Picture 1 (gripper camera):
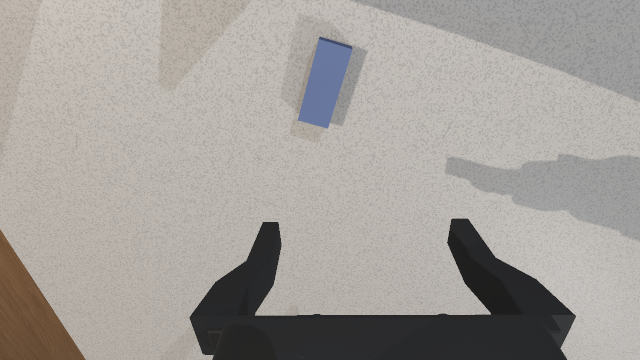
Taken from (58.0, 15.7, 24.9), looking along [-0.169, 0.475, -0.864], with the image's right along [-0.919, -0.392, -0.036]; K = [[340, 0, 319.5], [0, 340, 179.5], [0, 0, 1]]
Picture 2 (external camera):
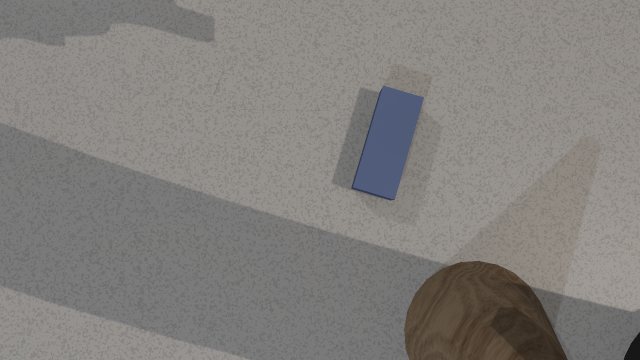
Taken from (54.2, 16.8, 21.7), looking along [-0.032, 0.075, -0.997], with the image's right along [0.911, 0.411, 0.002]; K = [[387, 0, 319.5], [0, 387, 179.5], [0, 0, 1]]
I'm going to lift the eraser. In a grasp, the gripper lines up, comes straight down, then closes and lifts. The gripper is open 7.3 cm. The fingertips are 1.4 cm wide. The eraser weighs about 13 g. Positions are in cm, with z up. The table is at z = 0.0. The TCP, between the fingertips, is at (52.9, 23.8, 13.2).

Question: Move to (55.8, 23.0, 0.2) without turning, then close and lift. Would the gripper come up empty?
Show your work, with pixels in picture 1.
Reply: Open fingertips: (271, 102) and (369, 98)
Their height above the table: 0.2 cm
Way in: clear.
The fingers overlap it by 1.0 cm from their tips.
Width at the pads: 2.7 cm
Once gripped, the pads press on it head-on.
Weight: about 13 g
Center of mass: (323, 84), 1.3 cm horizontally from the middle of where it's gripped
The pads can hold that.
Answer: No
